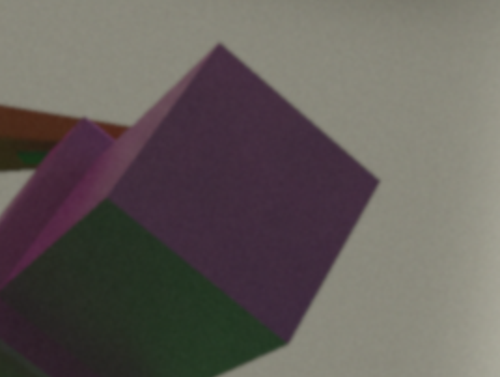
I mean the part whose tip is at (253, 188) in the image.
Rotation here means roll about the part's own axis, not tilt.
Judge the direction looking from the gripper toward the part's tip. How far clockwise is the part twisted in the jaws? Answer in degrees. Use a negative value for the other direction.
-17.6
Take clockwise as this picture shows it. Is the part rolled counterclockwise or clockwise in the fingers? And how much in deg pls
Clockwise, 17.6°
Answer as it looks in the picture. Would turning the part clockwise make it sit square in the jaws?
No
